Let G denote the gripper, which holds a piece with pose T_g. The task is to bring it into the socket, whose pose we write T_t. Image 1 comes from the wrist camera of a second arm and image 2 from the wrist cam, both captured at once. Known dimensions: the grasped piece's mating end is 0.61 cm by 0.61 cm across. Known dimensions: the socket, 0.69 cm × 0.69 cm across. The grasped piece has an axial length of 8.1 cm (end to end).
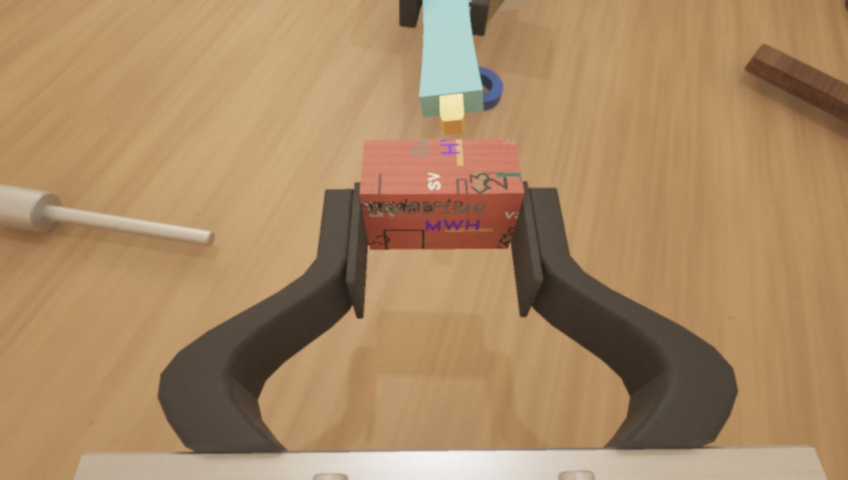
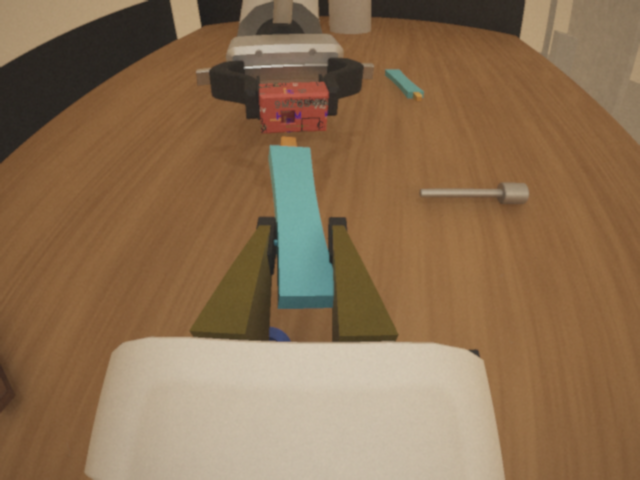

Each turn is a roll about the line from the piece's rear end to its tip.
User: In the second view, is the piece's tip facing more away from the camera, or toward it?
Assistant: Away
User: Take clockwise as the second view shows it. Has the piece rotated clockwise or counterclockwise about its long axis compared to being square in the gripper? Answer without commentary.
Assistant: Clockwise
